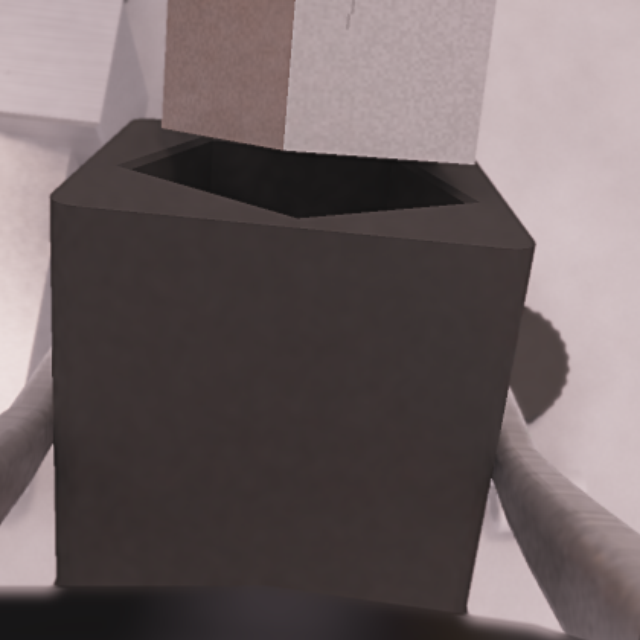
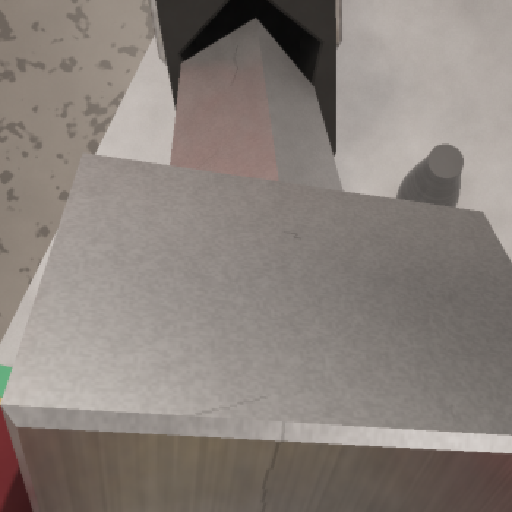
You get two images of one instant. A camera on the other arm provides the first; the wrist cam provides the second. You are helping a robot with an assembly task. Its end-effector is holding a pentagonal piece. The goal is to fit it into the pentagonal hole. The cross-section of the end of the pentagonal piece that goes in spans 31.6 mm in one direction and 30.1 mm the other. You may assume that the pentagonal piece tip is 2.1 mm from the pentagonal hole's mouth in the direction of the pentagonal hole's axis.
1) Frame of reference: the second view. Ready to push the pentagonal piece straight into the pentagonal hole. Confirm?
Not yet. Tilt the pentagonal piece's tail end 7 deg toward the top of the picture, pivoting on its tip. Twist it 14 deg counterclockwise, as seen from its tail end. Shift the pentagonal piece 2 mm right and 4 mm toward the top of the picture. Then slide it straight in.

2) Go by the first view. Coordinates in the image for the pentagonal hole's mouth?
[301, 171]

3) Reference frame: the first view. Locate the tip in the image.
[325, 144]

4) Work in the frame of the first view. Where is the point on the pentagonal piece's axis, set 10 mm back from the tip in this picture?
[334, 42]

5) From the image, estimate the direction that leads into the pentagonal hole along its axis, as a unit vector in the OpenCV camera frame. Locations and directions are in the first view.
[-0.11, 0.91, 0.39]

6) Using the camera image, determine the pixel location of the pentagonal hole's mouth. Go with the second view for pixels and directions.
[253, 75]

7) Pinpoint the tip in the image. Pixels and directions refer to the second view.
[246, 99]

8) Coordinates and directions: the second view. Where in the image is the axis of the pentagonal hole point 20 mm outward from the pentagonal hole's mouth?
[255, 96]

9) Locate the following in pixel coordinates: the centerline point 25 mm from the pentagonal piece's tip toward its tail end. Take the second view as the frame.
[250, 145]

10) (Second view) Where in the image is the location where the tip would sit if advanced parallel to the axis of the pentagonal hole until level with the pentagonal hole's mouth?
[246, 97]

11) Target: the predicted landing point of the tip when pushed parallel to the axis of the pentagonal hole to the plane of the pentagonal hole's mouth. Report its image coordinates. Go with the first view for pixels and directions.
[323, 164]

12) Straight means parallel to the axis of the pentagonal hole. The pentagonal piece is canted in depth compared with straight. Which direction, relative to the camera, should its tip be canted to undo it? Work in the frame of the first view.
Away from the camera

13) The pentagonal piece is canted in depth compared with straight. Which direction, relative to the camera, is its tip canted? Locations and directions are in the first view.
Toward the camera
